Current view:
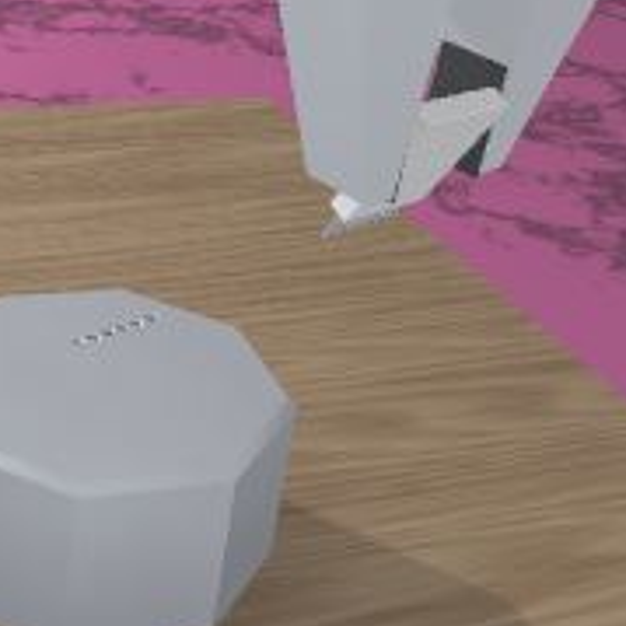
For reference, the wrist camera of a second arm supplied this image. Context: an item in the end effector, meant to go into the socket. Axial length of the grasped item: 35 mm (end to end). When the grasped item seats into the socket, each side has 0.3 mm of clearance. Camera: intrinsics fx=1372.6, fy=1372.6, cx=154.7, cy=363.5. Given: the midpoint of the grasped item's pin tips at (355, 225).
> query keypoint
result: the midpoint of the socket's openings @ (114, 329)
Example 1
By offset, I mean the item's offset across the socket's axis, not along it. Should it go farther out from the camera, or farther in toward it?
Farther in toward the camera, 16 mm.
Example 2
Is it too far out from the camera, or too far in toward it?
Too far out from the camera, 16 mm.
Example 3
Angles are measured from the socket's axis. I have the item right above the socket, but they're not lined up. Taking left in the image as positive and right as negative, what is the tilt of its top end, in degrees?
-22°
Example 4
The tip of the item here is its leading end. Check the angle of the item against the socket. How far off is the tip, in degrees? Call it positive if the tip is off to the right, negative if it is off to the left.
-22°
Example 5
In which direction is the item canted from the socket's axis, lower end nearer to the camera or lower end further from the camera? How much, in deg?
Further, 21°
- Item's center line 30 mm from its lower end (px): (447, 121)
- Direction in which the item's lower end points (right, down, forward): [-0.42, 0.52, 0.74]
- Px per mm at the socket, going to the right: 5.3
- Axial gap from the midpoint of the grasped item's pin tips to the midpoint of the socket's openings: 2.1 cm
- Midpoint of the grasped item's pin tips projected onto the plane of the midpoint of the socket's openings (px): (337, 321)
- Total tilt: 30°
